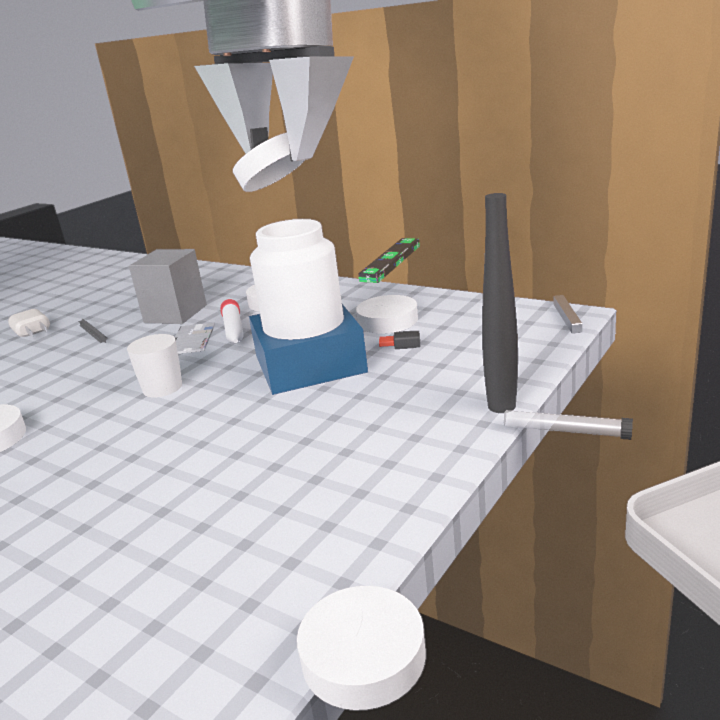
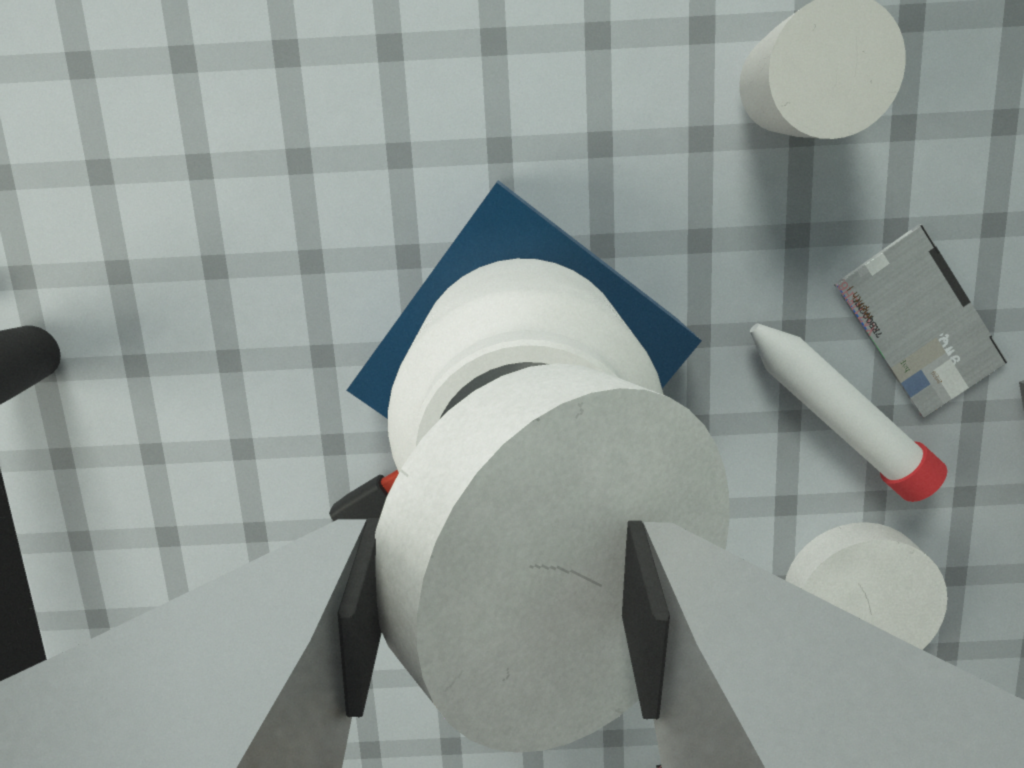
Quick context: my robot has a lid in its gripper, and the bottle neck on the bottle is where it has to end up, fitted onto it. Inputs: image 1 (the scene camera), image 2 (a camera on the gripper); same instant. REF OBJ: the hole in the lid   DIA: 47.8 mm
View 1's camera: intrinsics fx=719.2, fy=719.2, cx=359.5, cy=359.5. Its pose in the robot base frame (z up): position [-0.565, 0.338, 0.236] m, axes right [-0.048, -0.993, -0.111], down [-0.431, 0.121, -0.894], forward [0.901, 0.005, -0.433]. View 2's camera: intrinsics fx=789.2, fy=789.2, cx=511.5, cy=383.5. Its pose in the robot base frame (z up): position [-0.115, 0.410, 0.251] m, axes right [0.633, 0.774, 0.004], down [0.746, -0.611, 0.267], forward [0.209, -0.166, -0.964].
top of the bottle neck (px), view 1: (288, 228)
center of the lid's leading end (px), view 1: (276, 171)
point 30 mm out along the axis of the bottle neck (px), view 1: (281, 185)
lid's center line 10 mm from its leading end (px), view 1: (268, 158)
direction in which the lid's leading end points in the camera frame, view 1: [0.50, 0.86, 0.04]
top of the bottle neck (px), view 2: (529, 456)
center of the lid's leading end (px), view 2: (533, 533)
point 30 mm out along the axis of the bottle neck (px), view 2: (533, 523)
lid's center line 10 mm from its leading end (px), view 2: (575, 563)
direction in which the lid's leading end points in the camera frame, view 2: [-0.54, -0.25, 0.80]
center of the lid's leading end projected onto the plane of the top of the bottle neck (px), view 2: (527, 440)
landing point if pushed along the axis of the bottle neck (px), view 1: (285, 229)
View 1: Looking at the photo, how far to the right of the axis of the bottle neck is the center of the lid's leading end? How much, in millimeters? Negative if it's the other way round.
-2.0
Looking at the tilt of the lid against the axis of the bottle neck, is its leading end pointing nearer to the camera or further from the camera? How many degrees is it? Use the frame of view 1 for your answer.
25° nearer
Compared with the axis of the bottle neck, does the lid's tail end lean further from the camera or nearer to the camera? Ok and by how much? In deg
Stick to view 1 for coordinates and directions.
25° further
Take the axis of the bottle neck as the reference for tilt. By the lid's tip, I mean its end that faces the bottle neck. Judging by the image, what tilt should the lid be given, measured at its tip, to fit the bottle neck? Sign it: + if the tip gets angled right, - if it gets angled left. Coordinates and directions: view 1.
-21°
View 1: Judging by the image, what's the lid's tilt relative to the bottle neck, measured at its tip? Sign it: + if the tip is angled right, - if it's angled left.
21°
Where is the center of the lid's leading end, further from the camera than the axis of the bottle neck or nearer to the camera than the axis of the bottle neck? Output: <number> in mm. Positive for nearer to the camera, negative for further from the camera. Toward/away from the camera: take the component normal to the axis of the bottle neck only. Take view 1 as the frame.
2.5
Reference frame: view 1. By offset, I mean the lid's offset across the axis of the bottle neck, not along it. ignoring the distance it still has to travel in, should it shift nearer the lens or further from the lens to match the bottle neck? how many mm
further from the lens, 2.5 mm
